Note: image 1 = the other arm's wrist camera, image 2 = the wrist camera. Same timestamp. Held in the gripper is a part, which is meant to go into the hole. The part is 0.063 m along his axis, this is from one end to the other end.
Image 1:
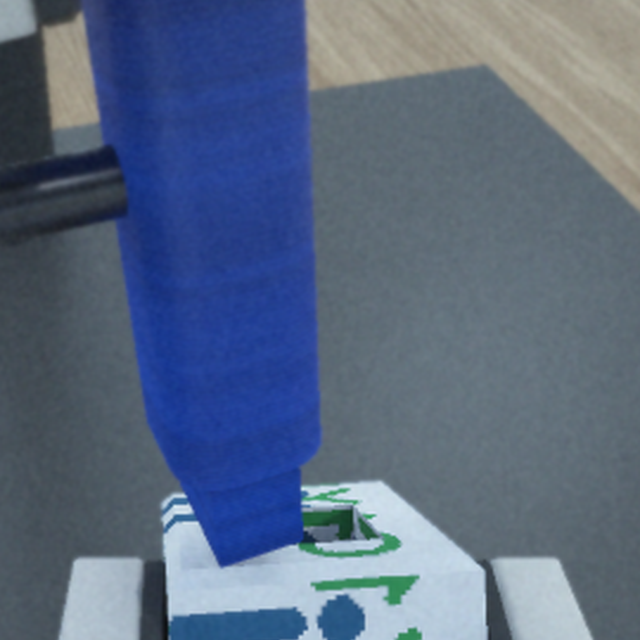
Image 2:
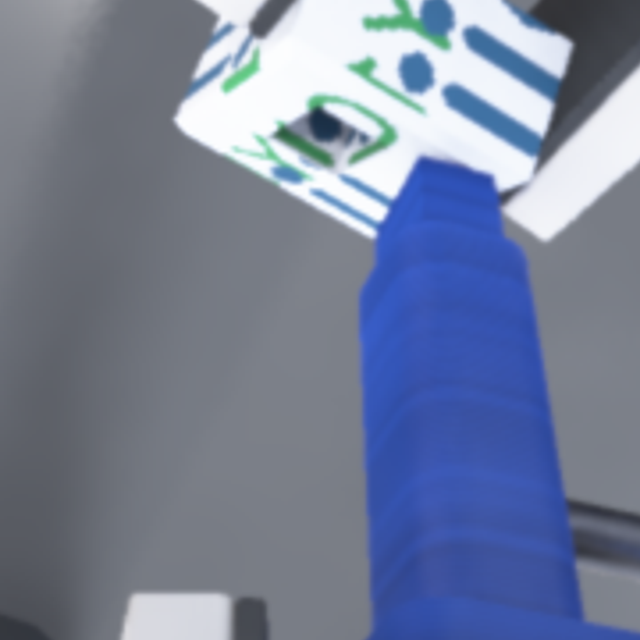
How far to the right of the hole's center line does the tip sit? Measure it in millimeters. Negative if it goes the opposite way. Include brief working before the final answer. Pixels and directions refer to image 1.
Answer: Tip at (239, 514), hole at (324, 523)
Gap along the axis ≈ 3.4 mm
Pushed straight in, it lands at (241, 554)
Its miss has a component of 84.6 px to the left
Scale that way ≈ 11.34 px/mm
Offset = 84.6 / 11.34 = 7.5 mm
Answer: -7.5
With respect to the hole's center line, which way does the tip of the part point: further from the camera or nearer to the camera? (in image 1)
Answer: Further
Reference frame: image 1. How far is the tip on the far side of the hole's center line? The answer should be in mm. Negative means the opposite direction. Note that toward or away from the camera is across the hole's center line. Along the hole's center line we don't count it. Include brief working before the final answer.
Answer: Image 1: tip at (239, 514), hole at (324, 523)
Image 2: tip at (432, 201), hole at (326, 142)
Let g be the gap along the axis, d the offset away from image 1's camera, and s the offset to the right in image 1
s ≈ -7.5 mm
In image 1 it looks 0.7 mm out along the axis: 0.96 g + 0.29 d + 0.01 s = 0.7
In image 2 it looks 10.6 mm across the axis (right is positive): -0.49 d - 0.87 s = 10.6
Solving: g = 3.3 mm, d = -8.3 mm
Answer: -8.3
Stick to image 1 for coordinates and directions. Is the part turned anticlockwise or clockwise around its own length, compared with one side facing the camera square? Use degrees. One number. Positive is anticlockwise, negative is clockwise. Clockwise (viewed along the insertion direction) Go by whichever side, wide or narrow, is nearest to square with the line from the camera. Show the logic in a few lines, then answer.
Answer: Across its tip, its midline runs from (201, 527) to (276, 502)
Square to the camera, that would run from (199, 518) to (279, 511)
So it's rolled about 17° anticlockwise
Answer: 17
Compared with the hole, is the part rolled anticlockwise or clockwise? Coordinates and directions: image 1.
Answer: Anticlockwise
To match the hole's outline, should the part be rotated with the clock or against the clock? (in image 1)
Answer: with
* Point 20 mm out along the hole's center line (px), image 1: (315, 309)
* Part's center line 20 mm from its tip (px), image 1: (219, 311)
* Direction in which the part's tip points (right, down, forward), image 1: [0.10, 0.86, 0.51]
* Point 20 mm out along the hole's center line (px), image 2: (251, 337)
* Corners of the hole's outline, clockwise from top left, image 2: (264, 136), (318, 104), (393, 148), (334, 176)
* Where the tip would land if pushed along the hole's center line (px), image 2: (444, 168)
